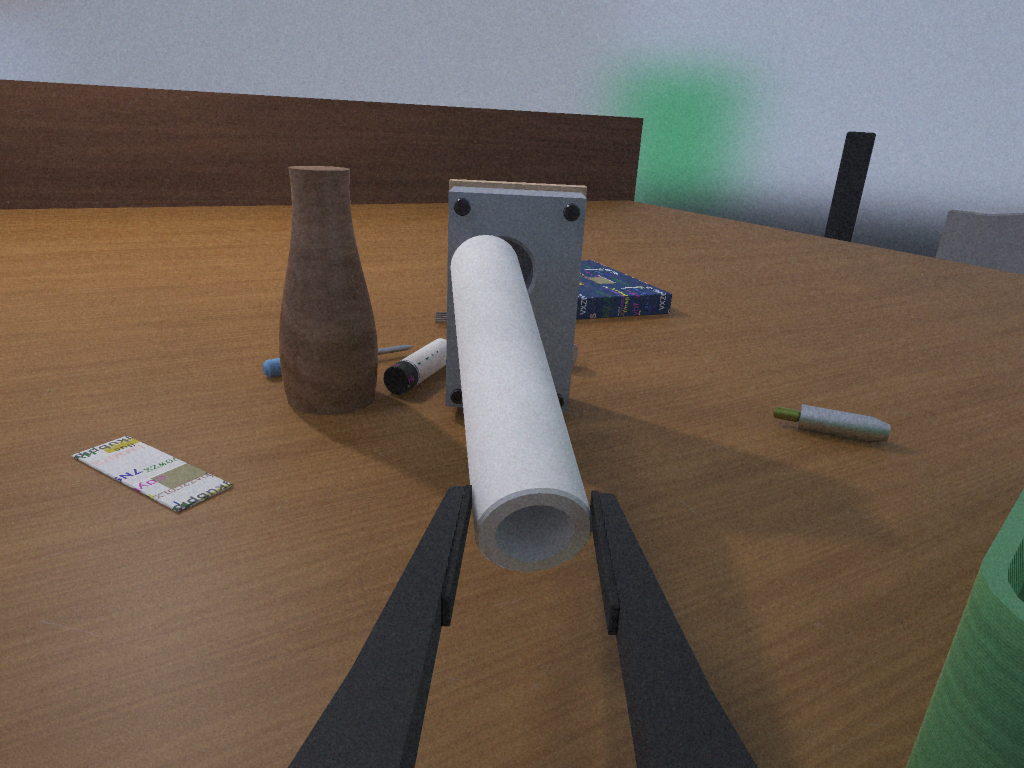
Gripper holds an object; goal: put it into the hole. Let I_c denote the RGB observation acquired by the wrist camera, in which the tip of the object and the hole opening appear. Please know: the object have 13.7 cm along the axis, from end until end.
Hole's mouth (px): (500, 272)
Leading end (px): (484, 267)
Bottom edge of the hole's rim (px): (500, 304)
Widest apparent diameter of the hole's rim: 65 px
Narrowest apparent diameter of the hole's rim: 64 px
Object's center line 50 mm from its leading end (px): (497, 333)
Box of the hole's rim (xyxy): [468, 239, 533, 304]
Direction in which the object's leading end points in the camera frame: [-0.11, -0.57, 0.81]
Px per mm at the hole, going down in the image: 2.4
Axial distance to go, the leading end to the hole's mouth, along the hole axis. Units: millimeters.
Can't tell exactly when looking along the axis: probably 0 to 19 mm. A side view would help.
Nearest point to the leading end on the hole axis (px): (499, 280)
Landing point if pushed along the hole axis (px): (486, 260)
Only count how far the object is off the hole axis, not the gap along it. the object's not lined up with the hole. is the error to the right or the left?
to the left
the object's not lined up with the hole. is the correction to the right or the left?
to the right
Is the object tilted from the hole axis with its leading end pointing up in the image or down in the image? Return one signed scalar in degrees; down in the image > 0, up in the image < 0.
-14
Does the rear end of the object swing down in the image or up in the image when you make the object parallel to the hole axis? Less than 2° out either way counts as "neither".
Up
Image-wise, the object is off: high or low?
High
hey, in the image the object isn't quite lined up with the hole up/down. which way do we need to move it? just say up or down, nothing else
down
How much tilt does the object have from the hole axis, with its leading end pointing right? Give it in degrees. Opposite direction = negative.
-7
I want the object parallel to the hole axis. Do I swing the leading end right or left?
Right
